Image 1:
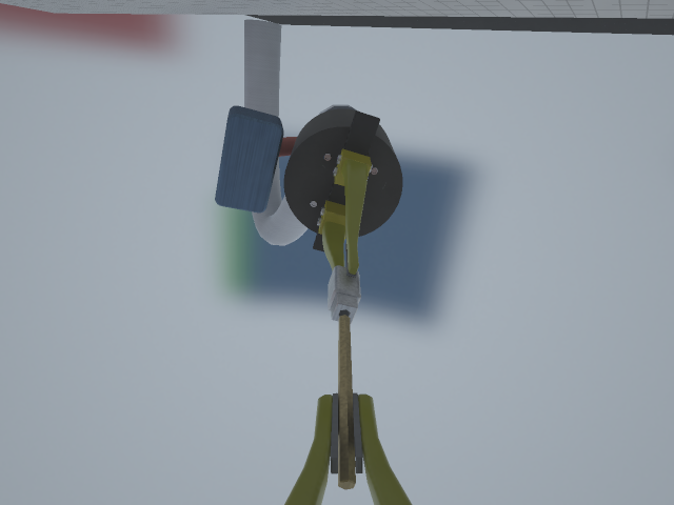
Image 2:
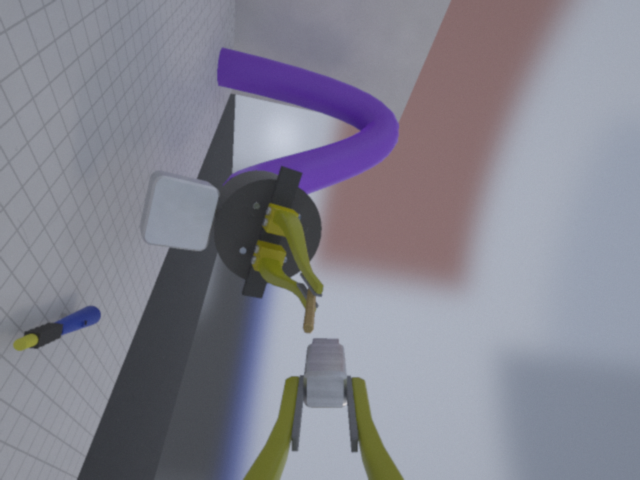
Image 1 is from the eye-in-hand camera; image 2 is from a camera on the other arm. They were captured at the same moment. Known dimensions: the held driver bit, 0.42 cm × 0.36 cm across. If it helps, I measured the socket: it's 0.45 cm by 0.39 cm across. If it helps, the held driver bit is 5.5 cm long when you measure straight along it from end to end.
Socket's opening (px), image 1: [344, 314]
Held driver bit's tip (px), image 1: [344, 318]
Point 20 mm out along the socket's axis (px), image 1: [345, 353]
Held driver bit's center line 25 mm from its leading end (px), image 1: [345, 376]
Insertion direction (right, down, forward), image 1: [0.00, -0.52, 0.85]
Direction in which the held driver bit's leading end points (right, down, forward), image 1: [0.00, -0.52, 0.86]
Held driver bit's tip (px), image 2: [308, 329]
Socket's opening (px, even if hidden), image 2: [325, 349]
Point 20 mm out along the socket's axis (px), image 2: [325, 324]
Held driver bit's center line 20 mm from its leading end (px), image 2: [310, 308]
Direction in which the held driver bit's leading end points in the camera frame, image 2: [-0.01, 0.20, -0.98]
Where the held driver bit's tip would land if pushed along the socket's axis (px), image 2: [306, 342]
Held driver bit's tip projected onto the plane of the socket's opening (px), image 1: [343, 299]

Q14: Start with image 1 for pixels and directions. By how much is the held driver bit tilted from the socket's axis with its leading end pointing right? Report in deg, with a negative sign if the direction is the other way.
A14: 0

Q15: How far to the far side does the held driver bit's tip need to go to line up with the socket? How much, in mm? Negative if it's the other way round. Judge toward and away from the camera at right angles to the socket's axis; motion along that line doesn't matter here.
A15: +6.9
